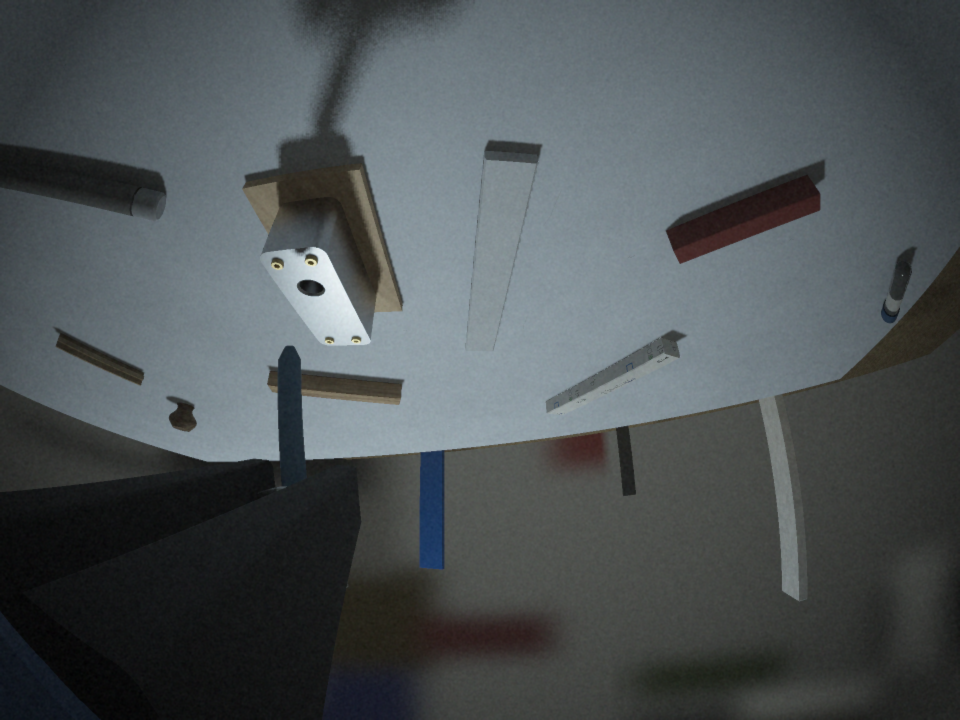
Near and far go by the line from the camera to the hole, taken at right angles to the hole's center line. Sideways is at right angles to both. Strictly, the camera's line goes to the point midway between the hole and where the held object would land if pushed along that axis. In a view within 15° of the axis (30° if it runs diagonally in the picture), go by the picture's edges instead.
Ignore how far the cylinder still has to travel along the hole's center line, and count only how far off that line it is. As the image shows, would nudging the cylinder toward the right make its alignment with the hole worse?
No
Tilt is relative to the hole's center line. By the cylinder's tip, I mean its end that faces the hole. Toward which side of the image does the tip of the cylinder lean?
Left
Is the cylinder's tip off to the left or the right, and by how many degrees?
The left, 10°
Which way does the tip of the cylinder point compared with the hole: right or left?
Left
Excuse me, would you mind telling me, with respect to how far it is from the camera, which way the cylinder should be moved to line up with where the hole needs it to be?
Nearer the camera
